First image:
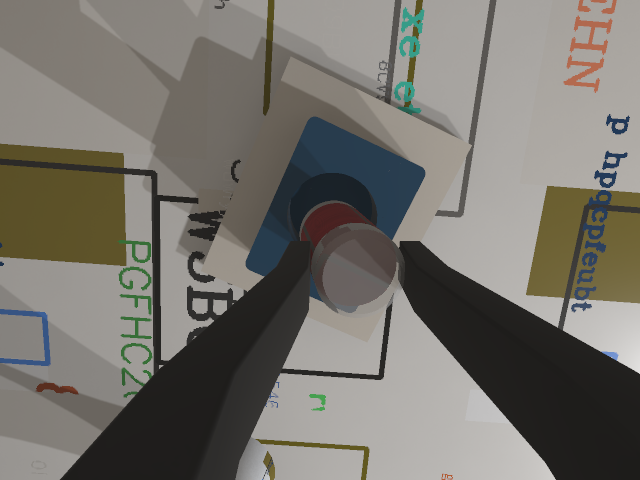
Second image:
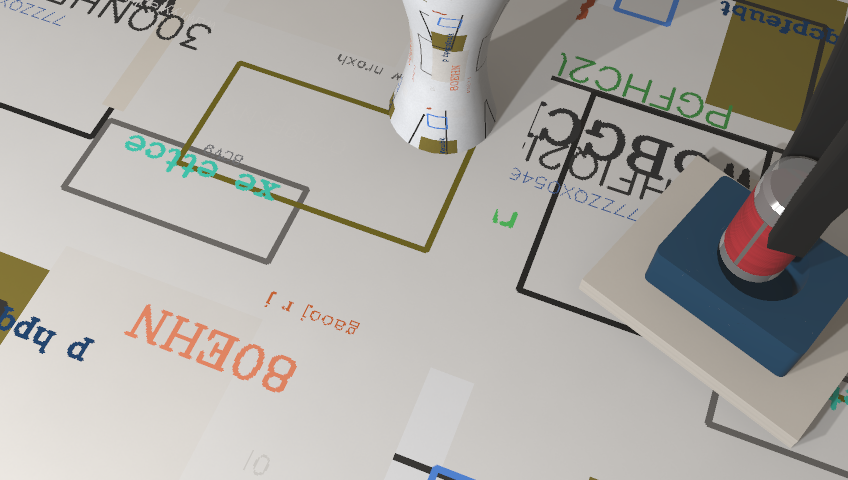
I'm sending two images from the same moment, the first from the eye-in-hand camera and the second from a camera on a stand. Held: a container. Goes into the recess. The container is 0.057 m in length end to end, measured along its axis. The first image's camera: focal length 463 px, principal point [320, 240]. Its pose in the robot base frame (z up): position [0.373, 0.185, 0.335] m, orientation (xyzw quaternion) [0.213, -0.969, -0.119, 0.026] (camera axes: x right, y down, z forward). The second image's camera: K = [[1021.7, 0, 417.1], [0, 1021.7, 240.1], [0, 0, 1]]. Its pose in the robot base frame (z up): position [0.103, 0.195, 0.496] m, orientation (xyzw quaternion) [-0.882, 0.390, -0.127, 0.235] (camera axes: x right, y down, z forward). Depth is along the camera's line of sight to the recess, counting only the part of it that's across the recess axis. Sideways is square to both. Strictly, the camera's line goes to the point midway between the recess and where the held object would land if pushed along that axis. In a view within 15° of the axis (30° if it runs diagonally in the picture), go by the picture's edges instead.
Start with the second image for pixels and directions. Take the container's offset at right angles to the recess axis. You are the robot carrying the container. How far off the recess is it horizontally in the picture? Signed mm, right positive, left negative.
-5.1 mm
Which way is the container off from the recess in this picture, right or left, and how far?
Left, 5.1 mm
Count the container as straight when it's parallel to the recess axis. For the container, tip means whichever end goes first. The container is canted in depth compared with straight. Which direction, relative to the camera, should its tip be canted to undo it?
Toward the camera
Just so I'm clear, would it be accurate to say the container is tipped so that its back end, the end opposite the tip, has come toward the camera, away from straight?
Yes
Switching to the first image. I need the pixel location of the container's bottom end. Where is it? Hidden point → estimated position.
[332, 232]
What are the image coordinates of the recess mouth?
[332, 218]
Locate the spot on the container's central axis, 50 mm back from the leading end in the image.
[357, 269]
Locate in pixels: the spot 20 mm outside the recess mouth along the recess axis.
[333, 228]
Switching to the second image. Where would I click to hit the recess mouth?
[763, 260]
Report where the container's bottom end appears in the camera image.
[751, 252]
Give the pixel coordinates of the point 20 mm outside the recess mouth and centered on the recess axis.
[780, 233]
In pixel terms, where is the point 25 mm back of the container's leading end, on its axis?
[772, 226]
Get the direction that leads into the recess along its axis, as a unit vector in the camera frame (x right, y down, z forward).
[-0.04, 0.51, 0.86]
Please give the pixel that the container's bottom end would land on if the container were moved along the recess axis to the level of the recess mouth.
[749, 256]
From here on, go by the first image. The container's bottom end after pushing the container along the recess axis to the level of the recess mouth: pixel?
[332, 231]
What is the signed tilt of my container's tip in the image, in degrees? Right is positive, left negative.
-7°
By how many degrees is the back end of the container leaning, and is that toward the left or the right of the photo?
7°, toward the right.
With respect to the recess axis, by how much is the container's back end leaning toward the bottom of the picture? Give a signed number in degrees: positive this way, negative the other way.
0
